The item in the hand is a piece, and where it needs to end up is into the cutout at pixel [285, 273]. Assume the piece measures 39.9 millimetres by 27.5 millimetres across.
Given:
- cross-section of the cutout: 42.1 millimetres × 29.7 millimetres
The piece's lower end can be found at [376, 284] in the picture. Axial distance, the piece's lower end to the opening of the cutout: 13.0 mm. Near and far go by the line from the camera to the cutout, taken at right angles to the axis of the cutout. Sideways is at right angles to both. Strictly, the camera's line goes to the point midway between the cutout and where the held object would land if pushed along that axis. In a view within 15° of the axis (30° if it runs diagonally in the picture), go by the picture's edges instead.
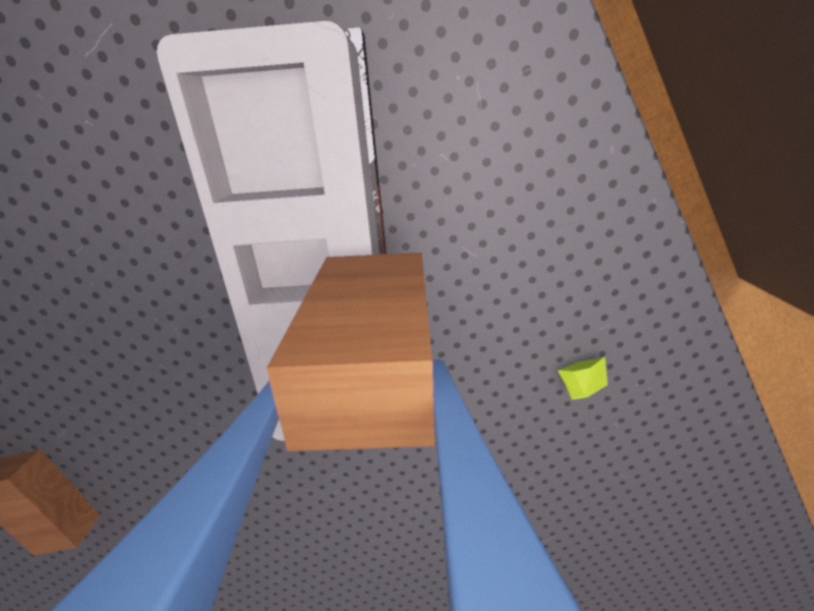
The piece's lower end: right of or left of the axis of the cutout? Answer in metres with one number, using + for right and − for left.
0.0383
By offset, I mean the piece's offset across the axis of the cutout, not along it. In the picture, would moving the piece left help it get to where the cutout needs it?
Yes
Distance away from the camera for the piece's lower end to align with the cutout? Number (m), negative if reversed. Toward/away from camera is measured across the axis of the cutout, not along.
0.0197
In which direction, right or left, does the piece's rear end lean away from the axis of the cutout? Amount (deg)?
0.0°
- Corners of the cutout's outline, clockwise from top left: [232, 246], [325, 239], [335, 299], [248, 305]
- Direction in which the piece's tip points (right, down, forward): [0.00, -0.45, 0.90]
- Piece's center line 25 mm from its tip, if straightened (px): [372, 311]
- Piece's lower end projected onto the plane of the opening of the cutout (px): [378, 273]
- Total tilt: 0.0°
